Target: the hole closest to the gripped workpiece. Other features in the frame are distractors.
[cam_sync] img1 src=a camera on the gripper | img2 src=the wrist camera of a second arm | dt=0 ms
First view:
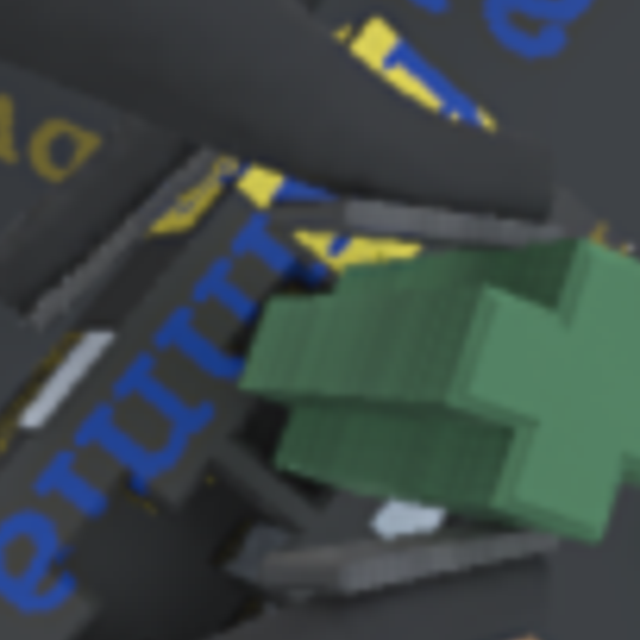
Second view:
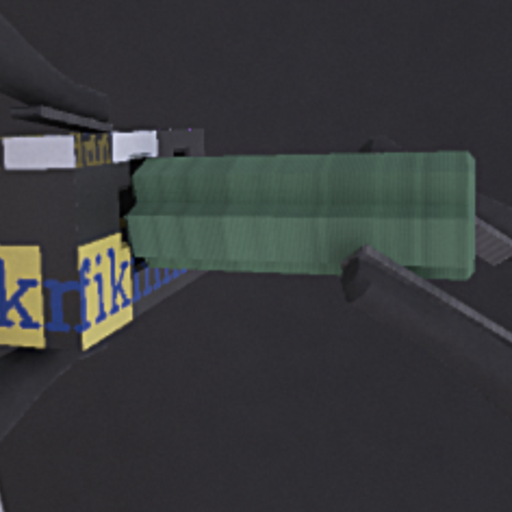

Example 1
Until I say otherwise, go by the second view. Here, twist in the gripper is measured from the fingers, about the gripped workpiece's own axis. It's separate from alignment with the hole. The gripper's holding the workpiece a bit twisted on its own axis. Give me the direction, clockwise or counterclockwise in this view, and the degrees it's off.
Clockwise, 19°

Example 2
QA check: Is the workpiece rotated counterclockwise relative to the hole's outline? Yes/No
Yes

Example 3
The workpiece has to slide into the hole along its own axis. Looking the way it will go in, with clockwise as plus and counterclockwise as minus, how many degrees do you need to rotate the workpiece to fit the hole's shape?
+19°
